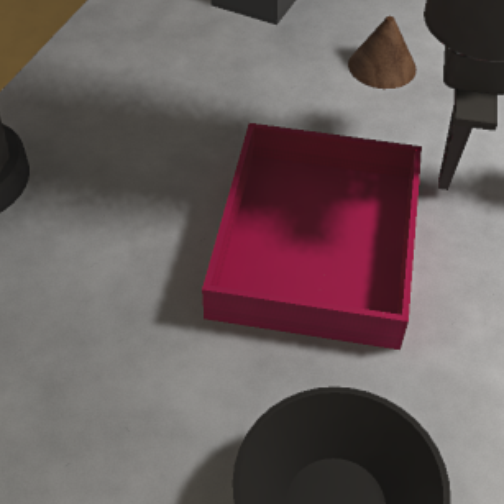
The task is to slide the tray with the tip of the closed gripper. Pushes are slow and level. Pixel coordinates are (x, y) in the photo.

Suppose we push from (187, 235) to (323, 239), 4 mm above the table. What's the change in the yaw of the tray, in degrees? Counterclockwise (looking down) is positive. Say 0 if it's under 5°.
0
